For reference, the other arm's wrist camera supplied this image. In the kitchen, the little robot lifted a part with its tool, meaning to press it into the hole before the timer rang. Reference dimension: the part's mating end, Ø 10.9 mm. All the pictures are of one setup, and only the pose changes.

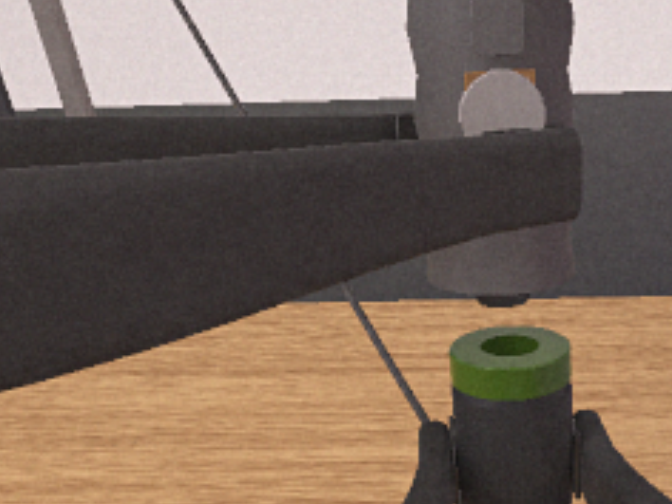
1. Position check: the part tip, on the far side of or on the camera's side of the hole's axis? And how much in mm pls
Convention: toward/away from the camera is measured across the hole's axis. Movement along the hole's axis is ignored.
Far side, 1 mm
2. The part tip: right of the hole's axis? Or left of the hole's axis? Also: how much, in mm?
Left, 1 mm

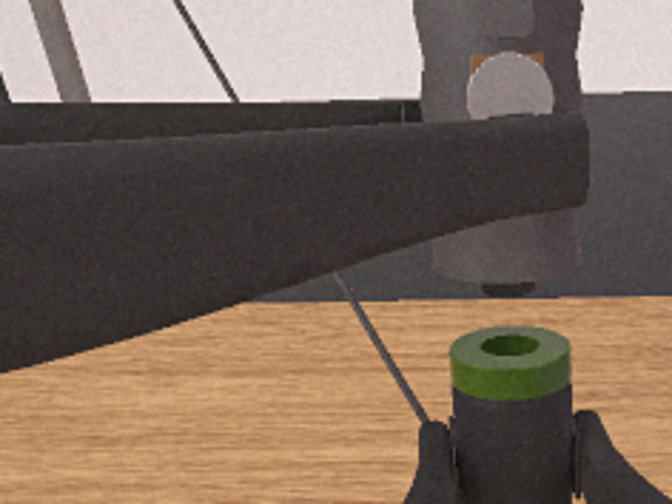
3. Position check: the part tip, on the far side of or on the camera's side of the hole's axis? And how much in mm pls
0 mm
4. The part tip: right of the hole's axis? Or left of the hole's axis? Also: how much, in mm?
0 mm

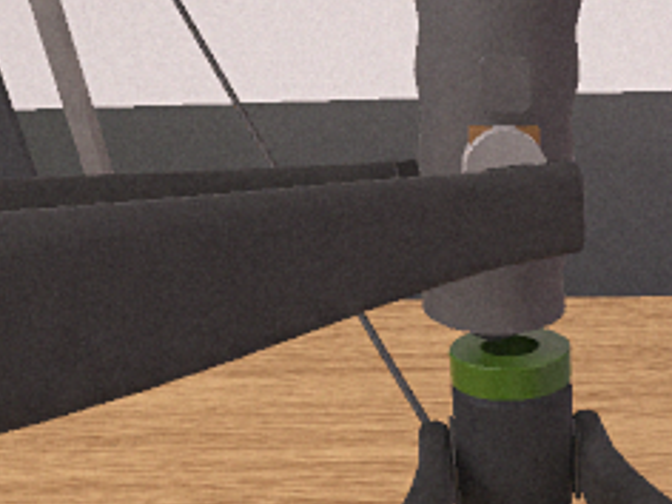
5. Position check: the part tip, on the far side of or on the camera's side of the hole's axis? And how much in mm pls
Far side, 4 mm
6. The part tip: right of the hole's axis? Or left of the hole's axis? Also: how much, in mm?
Left, 3 mm

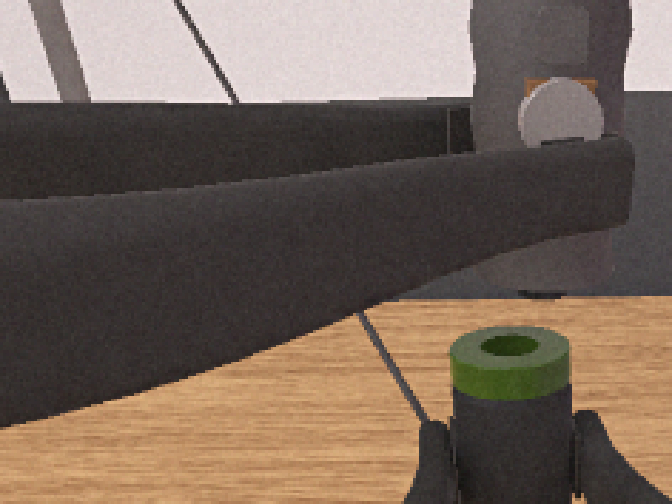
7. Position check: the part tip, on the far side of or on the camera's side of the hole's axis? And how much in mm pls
Far side, 8 mm
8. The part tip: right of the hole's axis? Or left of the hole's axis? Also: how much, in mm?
Right, 7 mm

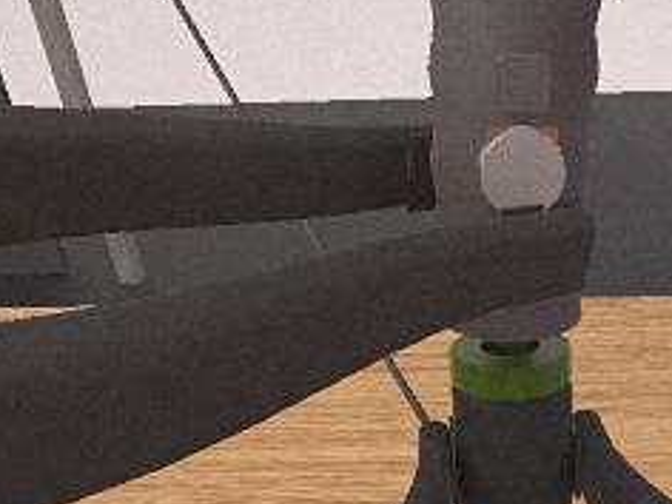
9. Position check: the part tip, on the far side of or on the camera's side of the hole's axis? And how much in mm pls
Camera's side, 2 mm
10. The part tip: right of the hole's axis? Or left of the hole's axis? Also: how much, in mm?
Left, 1 mm

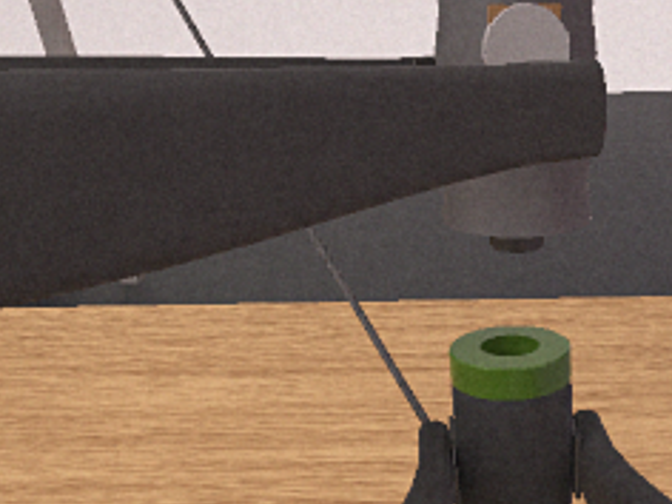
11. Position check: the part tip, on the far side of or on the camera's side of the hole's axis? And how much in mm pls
Far side, 5 mm
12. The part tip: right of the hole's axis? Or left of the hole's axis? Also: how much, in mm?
Right, 2 mm

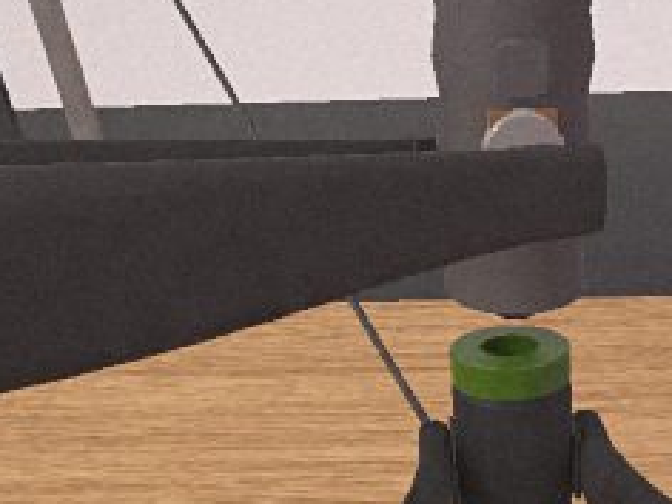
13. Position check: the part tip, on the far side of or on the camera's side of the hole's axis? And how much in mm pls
Far side, 8 mm
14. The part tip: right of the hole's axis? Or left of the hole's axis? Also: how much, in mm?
Right, 1 mm

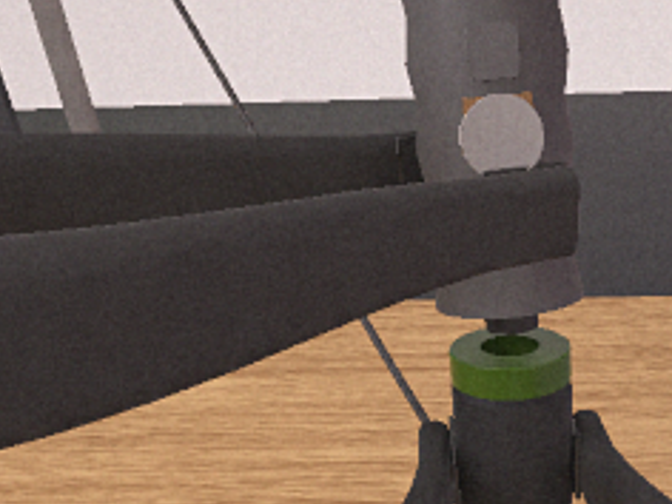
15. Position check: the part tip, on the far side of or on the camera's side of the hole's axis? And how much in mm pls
Camera's side, 2 mm
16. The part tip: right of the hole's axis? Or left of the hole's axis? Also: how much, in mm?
Right, 1 mm
